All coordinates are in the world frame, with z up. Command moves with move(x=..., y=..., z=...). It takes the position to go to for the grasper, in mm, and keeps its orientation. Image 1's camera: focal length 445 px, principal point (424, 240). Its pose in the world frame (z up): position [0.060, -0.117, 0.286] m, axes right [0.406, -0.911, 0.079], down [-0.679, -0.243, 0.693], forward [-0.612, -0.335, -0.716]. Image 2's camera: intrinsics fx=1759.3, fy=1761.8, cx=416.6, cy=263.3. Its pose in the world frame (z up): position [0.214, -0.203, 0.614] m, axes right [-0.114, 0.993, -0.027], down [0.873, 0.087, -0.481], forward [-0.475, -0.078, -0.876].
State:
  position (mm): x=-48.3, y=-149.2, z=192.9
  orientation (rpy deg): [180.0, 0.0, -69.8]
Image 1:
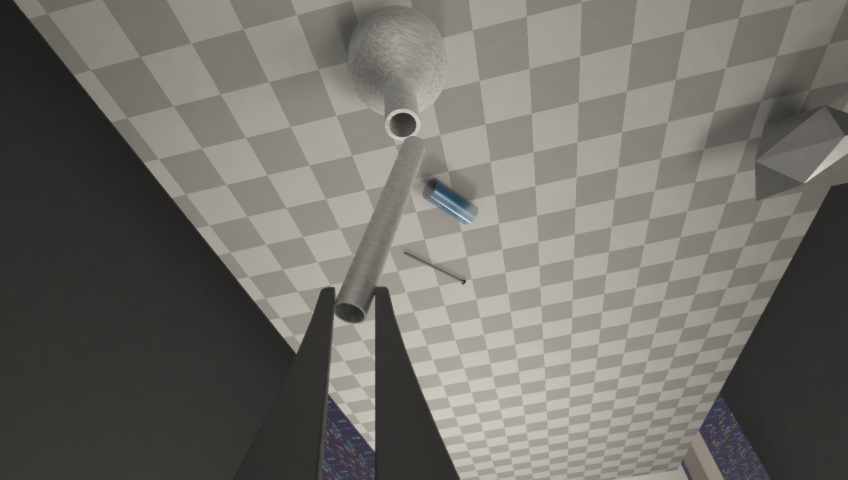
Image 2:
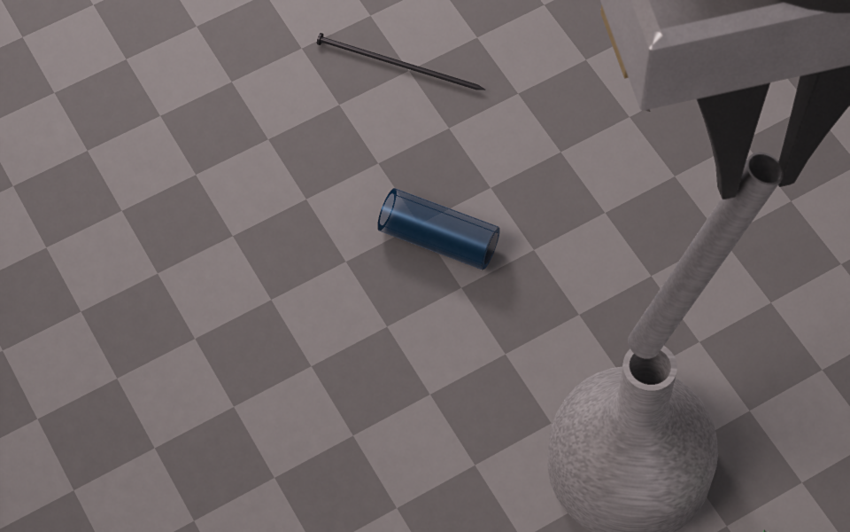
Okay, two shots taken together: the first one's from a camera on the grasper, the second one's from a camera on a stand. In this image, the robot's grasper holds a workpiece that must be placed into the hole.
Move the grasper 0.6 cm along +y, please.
move(x=-48.3, y=-143.2, z=192.9)
